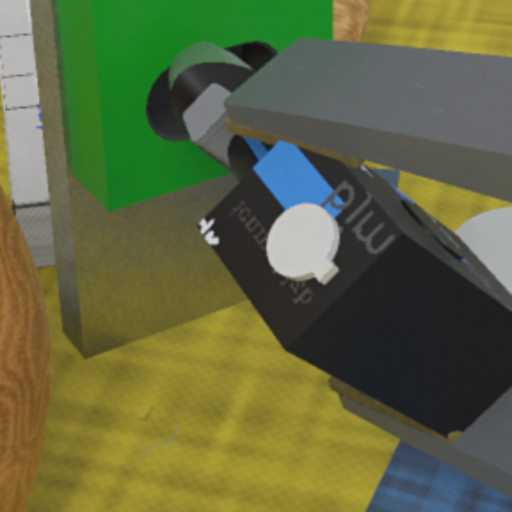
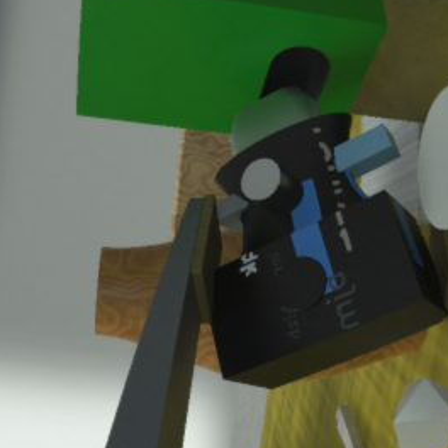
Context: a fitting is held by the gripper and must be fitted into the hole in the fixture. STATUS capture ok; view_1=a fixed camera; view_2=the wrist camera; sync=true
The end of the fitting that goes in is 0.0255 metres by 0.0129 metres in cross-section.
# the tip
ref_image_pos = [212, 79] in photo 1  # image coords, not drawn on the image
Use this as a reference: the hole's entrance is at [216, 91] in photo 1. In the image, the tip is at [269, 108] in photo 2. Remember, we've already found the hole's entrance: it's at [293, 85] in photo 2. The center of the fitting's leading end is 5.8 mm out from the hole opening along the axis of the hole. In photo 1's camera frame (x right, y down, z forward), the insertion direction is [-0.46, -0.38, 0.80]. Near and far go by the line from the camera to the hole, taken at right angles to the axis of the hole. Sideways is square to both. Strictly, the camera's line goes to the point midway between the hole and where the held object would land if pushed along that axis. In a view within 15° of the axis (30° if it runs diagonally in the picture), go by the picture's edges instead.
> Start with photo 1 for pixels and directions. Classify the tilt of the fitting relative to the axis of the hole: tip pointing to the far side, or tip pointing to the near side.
Near side
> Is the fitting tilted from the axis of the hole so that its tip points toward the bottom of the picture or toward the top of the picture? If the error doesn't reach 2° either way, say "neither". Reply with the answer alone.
Up
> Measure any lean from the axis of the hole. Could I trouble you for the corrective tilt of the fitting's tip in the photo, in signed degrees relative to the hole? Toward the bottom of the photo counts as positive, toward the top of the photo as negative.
+10°
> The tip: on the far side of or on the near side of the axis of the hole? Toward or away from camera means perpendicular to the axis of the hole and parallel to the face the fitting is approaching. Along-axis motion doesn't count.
Near side
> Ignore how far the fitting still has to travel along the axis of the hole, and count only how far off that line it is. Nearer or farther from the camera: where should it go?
farther
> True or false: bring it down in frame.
True
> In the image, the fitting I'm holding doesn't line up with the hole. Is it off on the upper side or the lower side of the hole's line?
upper
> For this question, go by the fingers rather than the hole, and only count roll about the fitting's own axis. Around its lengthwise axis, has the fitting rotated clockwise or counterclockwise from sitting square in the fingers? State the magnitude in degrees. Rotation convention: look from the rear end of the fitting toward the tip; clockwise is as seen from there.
26° counterclockwise
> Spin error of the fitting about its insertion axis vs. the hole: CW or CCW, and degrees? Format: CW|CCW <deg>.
CW 46
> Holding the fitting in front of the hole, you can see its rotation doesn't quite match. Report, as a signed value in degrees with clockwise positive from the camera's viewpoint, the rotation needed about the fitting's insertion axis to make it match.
-46 degrees
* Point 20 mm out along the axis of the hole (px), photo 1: [275, 136]
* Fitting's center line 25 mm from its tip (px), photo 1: [282, 165]
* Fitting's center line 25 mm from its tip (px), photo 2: [292, 188]
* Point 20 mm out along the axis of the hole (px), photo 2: [298, 143]
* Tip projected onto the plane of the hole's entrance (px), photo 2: [269, 92]
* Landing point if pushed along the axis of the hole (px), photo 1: [196, 67]
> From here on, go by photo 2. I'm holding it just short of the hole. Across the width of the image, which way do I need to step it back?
To the right.
